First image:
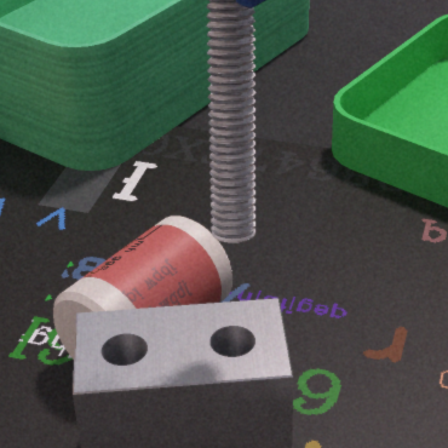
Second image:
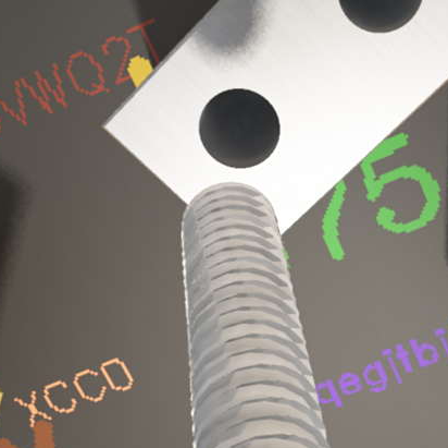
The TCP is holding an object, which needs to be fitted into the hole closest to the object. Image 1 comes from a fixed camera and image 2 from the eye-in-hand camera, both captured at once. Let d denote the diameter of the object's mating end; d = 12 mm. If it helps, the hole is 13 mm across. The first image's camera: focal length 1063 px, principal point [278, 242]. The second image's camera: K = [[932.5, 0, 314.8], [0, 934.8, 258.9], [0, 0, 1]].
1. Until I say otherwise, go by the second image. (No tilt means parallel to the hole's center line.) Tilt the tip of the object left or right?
Right
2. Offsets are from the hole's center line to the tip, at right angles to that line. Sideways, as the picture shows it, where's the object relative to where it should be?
Too far right
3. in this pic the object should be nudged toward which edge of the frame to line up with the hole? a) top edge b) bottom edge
a
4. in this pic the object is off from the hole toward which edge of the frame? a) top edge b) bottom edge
b
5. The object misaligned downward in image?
Yes
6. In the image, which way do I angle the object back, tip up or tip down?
Tip down
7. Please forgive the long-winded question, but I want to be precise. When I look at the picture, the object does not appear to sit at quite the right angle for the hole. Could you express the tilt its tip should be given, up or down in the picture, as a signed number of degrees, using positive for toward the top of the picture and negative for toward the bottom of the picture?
-11°
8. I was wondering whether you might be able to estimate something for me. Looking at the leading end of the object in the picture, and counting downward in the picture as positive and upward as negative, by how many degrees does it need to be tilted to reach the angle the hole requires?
+11°
